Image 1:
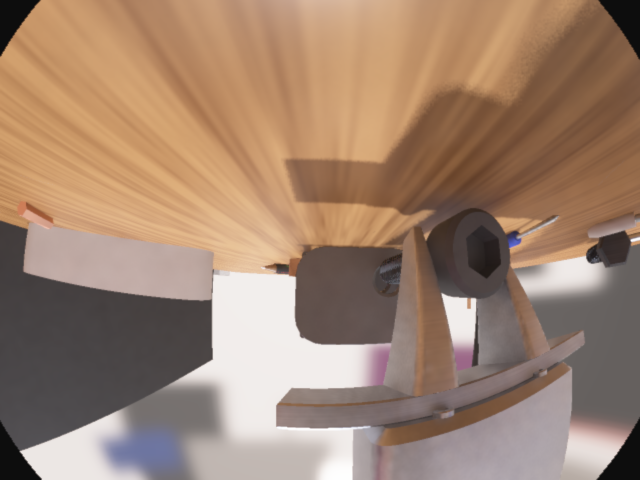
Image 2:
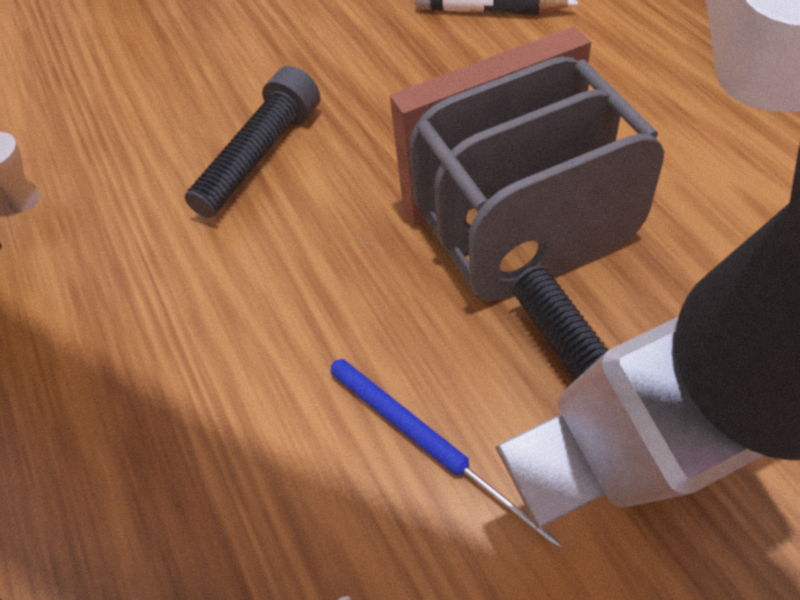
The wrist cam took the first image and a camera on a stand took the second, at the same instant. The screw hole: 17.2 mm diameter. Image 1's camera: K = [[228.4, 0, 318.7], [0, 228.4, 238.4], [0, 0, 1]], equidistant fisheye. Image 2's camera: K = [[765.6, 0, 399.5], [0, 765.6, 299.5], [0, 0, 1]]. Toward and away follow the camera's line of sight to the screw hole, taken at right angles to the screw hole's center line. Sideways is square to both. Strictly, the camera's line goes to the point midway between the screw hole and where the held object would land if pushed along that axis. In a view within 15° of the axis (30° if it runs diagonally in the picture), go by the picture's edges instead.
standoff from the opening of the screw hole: 5.2 mm
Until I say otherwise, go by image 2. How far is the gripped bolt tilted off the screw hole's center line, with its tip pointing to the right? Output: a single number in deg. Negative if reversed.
0.0
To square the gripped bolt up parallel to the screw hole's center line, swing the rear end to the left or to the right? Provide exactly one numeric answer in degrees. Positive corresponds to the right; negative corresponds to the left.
0.0
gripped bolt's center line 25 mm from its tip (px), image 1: [406, 268]
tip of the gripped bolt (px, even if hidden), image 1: [391, 271]
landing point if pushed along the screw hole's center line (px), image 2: [521, 270]
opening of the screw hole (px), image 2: [522, 261]
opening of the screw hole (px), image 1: [388, 280]
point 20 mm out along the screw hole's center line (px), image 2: [550, 299]
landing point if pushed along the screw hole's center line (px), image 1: [388, 271]
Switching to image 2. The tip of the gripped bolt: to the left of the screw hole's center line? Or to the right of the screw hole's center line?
left
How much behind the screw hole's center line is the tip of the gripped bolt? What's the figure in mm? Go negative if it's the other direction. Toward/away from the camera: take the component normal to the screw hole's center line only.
5.1
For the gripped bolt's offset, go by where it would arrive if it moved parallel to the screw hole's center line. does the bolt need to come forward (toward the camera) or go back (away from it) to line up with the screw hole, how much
forward, 5.1 mm
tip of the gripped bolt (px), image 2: [529, 279]
